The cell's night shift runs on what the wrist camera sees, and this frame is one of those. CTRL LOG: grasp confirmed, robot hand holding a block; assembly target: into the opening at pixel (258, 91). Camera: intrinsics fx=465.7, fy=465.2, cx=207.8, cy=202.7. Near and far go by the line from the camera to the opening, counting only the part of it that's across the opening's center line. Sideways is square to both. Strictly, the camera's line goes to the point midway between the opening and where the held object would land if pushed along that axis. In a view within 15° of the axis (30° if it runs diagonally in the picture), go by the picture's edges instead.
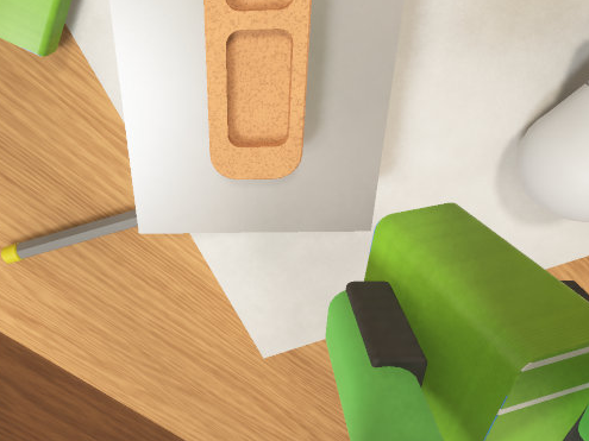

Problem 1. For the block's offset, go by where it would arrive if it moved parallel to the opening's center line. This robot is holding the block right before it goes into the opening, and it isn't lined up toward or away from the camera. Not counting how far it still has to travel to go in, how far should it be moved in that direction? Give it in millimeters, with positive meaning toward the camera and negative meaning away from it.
+31.5 mm

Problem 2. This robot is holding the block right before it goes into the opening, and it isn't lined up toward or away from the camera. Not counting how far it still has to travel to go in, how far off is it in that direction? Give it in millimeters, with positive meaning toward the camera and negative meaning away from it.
-31.5 mm

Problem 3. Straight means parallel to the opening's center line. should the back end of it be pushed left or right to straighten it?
left

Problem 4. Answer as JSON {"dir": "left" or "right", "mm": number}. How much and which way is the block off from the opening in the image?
{"dir": "right", "mm": 17.0}

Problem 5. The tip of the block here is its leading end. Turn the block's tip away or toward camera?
away

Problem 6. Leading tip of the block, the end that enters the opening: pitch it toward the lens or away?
Away

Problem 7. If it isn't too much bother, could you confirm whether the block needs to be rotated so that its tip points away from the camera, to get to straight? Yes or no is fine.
Yes
